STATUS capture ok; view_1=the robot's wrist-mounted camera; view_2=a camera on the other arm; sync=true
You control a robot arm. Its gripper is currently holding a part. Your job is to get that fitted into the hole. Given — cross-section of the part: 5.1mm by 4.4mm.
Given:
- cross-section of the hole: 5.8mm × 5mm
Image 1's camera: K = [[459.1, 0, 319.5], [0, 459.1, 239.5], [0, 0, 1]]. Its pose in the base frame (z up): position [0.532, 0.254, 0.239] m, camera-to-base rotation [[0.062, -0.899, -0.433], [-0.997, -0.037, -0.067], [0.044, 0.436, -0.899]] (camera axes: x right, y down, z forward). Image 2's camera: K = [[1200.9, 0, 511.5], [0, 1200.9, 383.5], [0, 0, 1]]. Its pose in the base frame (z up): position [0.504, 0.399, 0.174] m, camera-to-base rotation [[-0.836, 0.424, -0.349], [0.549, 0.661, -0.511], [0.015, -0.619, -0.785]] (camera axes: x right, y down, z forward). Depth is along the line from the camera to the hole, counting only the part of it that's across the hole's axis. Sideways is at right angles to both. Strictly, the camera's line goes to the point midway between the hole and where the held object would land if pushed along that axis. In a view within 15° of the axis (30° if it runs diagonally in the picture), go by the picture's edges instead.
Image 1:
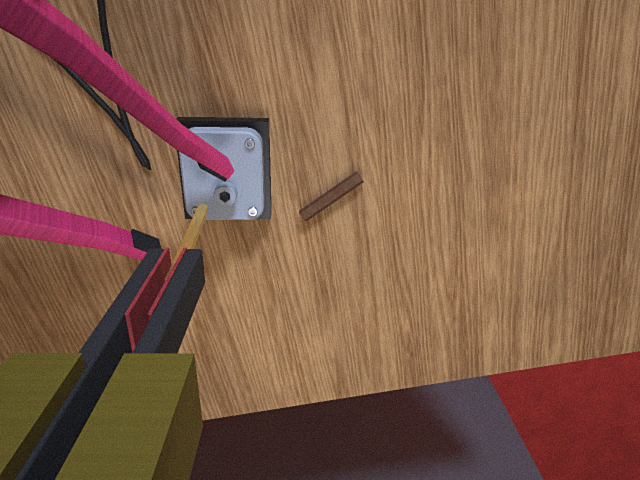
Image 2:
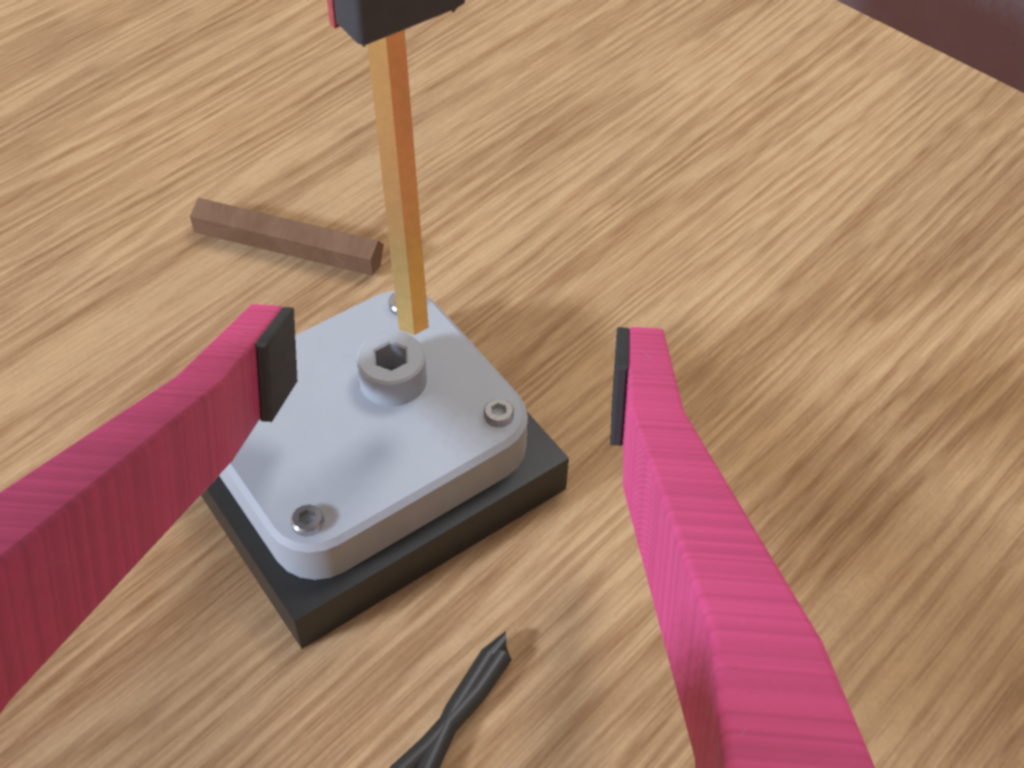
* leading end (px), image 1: [203, 208]
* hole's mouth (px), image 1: [224, 196]
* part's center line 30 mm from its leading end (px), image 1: [191, 236]
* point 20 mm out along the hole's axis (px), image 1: [218, 212]
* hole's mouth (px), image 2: [390, 355]
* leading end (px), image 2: [413, 323]
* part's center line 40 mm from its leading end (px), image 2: [392, 103]
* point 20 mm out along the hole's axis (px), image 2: [381, 269]
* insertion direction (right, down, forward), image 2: [-0.01, 0.62, 0.79]
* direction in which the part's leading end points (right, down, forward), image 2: [0.00, 0.64, 0.77]
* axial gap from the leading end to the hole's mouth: 15 mm
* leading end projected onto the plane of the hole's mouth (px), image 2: [418, 386]
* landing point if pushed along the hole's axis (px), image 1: [208, 197]
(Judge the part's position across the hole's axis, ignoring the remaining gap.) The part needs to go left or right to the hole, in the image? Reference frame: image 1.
Right
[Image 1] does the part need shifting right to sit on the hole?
yes
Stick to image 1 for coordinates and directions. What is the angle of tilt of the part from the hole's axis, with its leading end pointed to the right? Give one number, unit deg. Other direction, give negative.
-1
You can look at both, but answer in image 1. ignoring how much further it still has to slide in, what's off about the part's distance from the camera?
it's too far
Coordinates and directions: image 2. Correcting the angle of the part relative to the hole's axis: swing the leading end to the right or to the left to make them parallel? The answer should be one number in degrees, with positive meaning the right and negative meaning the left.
-1
